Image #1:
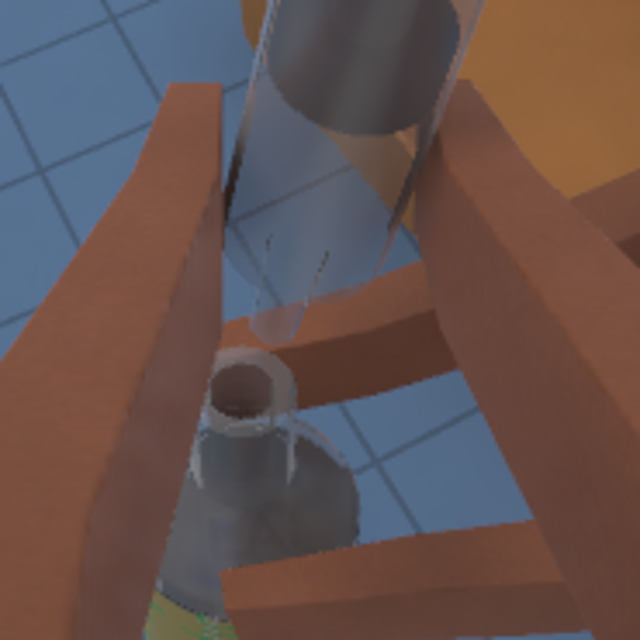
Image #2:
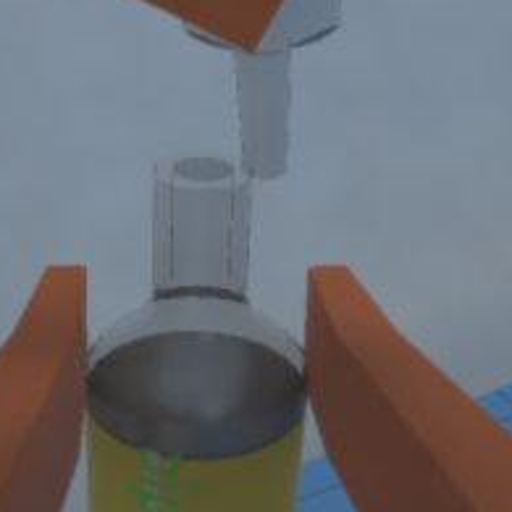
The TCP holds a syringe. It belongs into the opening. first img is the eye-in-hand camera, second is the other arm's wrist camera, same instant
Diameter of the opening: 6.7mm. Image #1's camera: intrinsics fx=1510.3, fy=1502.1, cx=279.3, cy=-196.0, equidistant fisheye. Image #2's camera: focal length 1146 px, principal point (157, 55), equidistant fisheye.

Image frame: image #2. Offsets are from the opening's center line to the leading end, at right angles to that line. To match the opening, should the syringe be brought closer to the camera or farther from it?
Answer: Farther

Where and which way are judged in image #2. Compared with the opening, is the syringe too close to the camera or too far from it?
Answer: Too close

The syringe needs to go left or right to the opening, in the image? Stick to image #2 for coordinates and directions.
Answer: Left

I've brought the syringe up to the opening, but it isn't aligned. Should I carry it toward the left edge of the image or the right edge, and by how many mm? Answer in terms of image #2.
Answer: The left edge, 6.7 mm

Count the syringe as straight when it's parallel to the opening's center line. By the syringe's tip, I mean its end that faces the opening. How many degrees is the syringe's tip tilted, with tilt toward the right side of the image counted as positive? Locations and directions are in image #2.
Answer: 4°

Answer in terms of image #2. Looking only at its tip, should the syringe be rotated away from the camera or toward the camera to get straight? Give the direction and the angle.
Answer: Toward the camera, 8°

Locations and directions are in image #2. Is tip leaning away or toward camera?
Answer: away

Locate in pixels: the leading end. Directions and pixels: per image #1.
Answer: (273, 325)

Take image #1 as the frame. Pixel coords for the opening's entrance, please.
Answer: (242, 391)

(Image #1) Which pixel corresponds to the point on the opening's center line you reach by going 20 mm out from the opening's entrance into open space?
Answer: (240, 275)

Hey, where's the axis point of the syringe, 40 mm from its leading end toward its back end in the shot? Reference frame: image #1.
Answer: (351, 78)

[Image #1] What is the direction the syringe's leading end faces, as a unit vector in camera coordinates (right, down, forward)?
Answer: [-0.16, 0.76, 0.63]

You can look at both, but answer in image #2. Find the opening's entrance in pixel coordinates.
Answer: (203, 168)

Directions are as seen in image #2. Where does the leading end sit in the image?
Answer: (265, 167)

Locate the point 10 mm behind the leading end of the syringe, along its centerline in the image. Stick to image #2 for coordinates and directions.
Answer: (263, 83)

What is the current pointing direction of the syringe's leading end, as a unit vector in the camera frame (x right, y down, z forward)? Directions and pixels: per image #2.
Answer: [0.07, 0.90, 0.44]

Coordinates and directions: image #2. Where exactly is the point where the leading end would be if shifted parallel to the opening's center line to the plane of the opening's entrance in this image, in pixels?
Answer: (264, 184)

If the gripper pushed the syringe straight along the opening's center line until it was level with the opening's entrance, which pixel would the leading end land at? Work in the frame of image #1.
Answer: (273, 335)
